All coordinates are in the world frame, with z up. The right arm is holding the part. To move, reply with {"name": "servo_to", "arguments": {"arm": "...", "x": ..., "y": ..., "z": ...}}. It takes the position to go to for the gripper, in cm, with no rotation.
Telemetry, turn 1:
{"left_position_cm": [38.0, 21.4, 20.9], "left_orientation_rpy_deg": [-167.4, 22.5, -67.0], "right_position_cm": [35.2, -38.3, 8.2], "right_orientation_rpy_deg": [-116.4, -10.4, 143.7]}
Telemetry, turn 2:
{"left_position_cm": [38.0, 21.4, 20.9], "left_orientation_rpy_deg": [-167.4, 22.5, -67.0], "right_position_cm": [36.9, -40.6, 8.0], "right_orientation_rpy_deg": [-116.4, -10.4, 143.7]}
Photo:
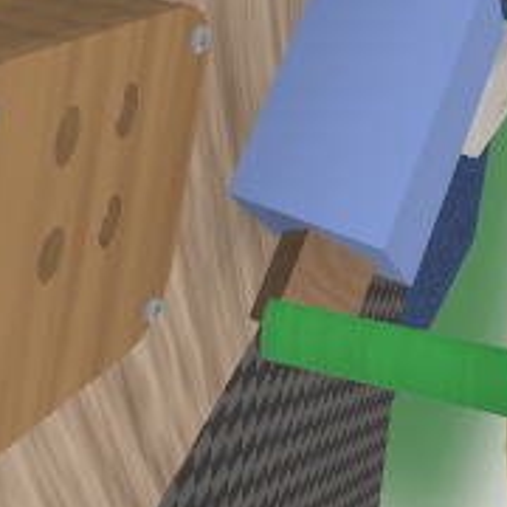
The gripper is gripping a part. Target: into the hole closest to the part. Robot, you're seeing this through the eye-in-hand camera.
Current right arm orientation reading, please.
[-116.4, -10.4, 143.7]
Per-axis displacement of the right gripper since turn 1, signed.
[1.7, -2.3, -0.2]
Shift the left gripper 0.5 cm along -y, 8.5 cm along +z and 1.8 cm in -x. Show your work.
Now at [38.0, 21.4, 20.9]
Move by [-1.8, -0.5, 8.5]
x: 38.0 - 1.8 = 36.2
y: 21.4 - 0.5 = 20.9
z: 20.9 + 8.5 = 29.4
So: {"name": "servo_to", "arguments": {"arm": "left", "x": 36.2, "y": 20.9, "z": 29.4}}
